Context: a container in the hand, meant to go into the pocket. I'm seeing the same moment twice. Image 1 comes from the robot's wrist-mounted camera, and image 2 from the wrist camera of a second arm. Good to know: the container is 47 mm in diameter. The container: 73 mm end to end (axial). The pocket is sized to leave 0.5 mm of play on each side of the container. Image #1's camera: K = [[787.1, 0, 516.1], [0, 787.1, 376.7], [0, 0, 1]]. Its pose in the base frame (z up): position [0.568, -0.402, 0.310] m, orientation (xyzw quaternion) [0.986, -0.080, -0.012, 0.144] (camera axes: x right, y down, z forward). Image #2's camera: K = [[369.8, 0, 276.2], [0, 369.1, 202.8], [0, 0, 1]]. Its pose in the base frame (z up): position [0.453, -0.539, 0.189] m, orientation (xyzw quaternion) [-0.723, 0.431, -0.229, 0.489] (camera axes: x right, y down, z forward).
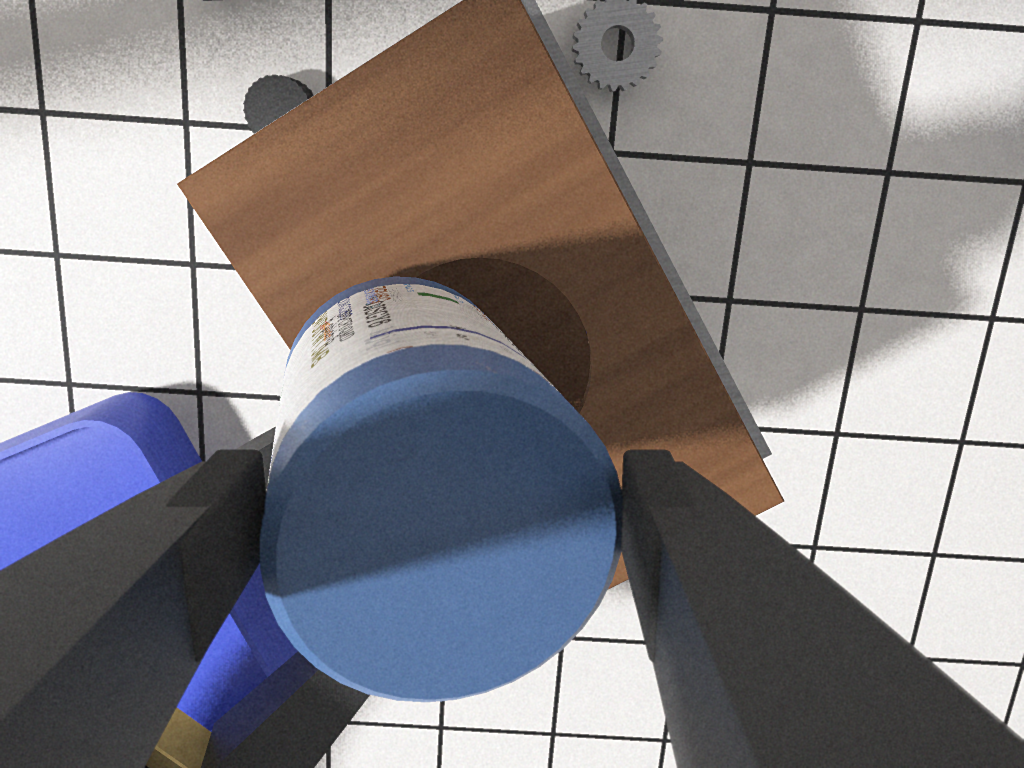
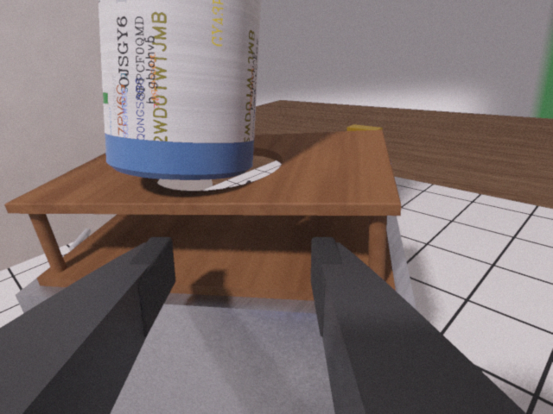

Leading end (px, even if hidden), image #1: [399, 385]
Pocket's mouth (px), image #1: [481, 368]
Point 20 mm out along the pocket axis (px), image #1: [476, 396]
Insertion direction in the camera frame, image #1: [0.00, -0.29, 0.96]
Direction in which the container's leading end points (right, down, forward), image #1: [-0.23, -0.28, 0.93]
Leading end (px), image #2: [182, 167]
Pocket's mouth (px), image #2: [219, 165]
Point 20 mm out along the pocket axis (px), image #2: [210, 112]
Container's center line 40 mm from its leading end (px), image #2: [183, 40]
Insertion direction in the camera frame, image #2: [0.09, 0.90, 0.42]
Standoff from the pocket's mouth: 5 mm
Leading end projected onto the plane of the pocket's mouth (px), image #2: [185, 181]
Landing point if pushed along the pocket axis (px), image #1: [402, 378]
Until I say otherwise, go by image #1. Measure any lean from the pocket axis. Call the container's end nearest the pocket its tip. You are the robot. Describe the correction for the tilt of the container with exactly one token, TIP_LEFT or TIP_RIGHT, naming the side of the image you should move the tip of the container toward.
TIP_RIGHT
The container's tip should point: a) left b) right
b
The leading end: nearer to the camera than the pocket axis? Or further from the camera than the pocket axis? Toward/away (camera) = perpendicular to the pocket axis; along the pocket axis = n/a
Further
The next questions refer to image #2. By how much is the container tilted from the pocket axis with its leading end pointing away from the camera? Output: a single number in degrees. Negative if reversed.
-7.8
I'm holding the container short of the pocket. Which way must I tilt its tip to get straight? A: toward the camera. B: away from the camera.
B
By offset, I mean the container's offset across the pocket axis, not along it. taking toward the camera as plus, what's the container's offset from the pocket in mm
+12 mm
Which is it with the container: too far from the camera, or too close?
Too close to the camera, 12 mm.
